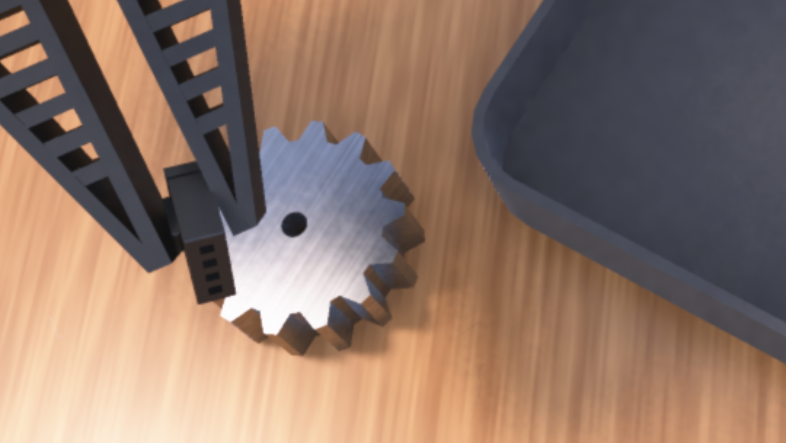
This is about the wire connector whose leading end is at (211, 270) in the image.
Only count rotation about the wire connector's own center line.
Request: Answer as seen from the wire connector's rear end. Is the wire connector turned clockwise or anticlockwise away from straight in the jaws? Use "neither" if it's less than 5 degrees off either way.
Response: anticlockwise
